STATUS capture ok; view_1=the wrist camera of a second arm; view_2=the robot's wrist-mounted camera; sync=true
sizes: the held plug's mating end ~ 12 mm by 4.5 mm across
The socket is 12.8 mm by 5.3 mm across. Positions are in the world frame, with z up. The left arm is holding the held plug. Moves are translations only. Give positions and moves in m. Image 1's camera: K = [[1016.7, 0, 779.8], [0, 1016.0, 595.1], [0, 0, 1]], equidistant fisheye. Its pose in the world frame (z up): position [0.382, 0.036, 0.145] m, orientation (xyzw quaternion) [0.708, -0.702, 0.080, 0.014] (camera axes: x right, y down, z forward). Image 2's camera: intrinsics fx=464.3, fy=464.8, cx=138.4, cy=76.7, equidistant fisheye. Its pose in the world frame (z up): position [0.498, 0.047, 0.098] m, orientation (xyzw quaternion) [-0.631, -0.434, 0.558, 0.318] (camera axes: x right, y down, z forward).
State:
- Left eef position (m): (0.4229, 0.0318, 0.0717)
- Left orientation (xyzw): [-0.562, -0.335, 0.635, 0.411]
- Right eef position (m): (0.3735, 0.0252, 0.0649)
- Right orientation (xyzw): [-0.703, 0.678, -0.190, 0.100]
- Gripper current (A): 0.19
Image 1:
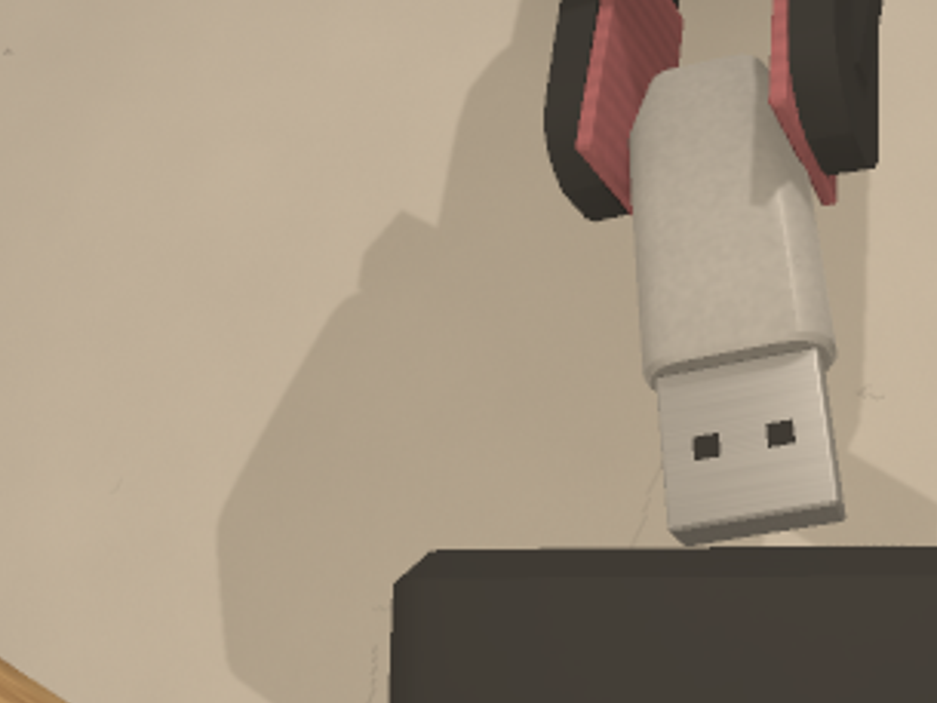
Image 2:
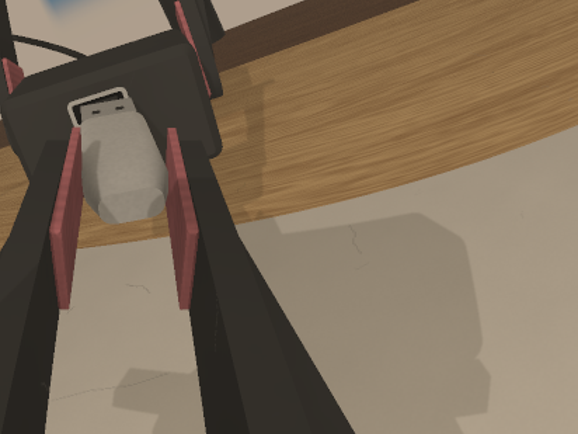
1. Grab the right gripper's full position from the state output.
(0.3735, 0.0252, 0.0649)

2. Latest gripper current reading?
0.19 A

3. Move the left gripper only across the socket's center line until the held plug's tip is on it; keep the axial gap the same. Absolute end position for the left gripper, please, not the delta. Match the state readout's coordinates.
(0.4229, 0.0299, 0.0721)
